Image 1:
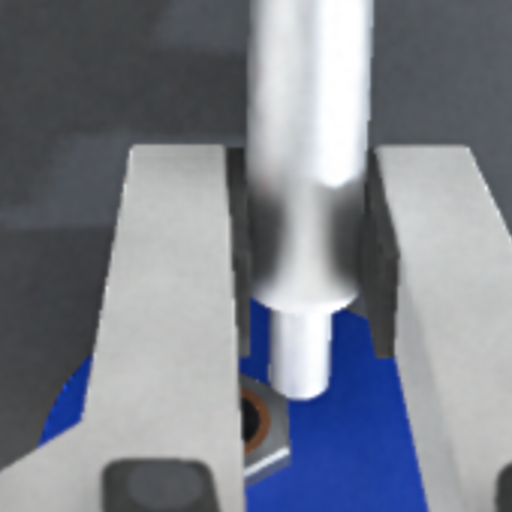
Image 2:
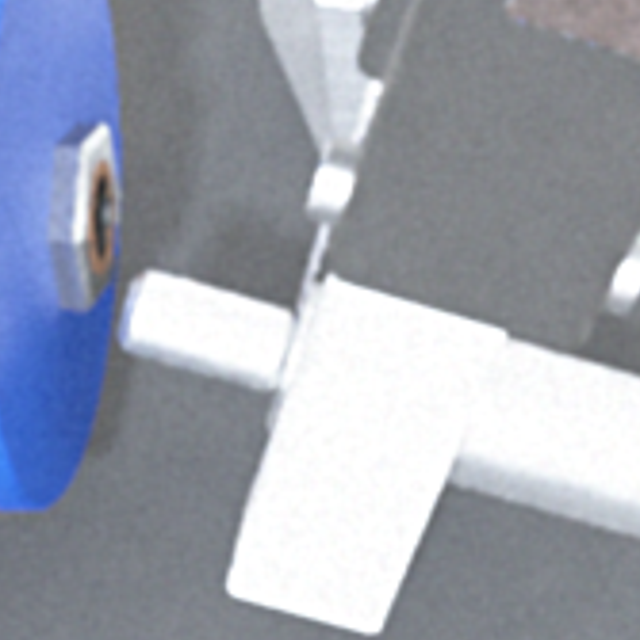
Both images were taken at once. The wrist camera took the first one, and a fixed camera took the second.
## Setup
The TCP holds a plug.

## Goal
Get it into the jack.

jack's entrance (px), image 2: (101, 216)
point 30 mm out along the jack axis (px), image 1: (218, 191)
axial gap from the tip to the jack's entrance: 2.5 mm
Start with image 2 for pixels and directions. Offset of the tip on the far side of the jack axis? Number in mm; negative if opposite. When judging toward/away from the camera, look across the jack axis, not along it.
-3.3
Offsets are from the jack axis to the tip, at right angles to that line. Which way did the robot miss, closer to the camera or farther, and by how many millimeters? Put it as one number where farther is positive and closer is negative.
-3.3 mm
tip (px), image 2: (125, 307)
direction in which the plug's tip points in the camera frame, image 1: [-0.01, 0.95, 0.32]
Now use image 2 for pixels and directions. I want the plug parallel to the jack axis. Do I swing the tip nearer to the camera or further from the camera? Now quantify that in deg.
11.1° further
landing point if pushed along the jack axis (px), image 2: (87, 305)
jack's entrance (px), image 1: (228, 420)
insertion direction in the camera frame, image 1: [0.04, 0.80, 0.59]
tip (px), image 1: (298, 386)
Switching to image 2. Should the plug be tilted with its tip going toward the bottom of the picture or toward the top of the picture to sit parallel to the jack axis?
down
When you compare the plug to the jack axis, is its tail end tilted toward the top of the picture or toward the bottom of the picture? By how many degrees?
14.1° down
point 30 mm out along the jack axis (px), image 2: (555, 238)
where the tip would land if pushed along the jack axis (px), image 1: (298, 403)
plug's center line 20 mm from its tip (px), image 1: (305, 191)
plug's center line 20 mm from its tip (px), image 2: (421, 393)
